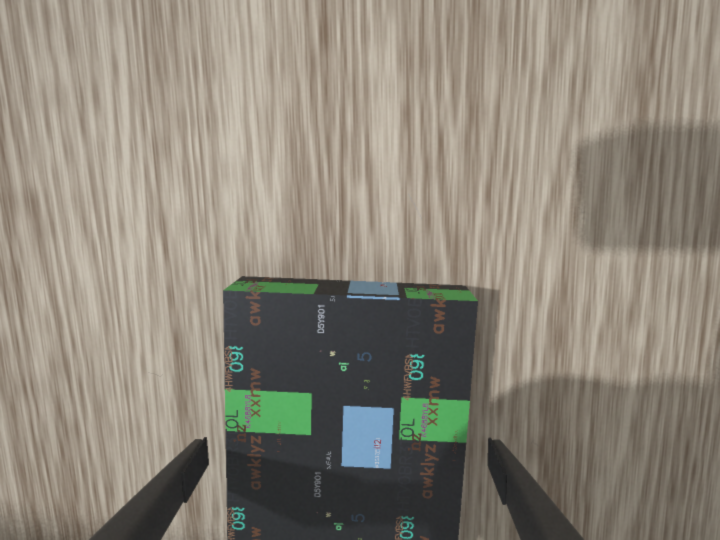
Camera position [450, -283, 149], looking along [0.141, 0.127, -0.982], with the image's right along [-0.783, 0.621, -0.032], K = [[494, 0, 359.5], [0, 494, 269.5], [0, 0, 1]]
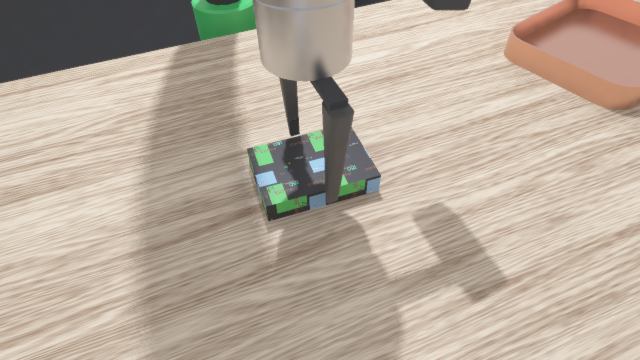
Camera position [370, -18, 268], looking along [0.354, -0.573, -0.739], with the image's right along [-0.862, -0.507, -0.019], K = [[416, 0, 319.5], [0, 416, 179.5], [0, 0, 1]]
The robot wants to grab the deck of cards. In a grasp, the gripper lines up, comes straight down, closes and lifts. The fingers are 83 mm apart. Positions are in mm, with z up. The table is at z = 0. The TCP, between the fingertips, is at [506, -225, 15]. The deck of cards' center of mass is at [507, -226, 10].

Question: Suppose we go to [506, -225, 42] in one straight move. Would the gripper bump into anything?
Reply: No.
